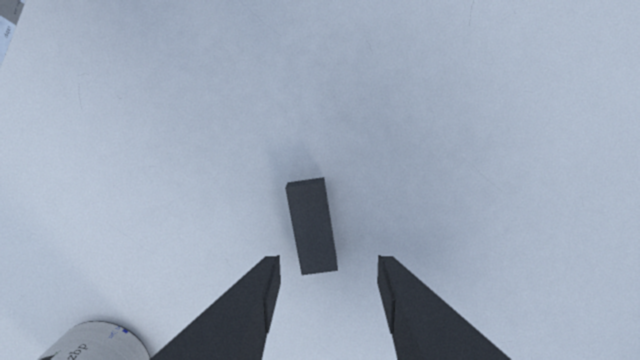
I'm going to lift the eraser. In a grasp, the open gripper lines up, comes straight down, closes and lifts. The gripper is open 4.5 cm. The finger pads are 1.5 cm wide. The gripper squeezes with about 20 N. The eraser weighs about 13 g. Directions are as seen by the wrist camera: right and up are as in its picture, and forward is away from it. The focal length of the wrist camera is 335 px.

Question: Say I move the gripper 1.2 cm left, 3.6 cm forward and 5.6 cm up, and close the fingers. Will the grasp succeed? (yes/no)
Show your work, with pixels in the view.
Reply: Open fingertips: (266, 154) and (345, 153)
Their height above the table: 0.8 cm
Way in: clear.
Between the pads: nothing. They close 0.8 cm to the side of it.
Answer: no
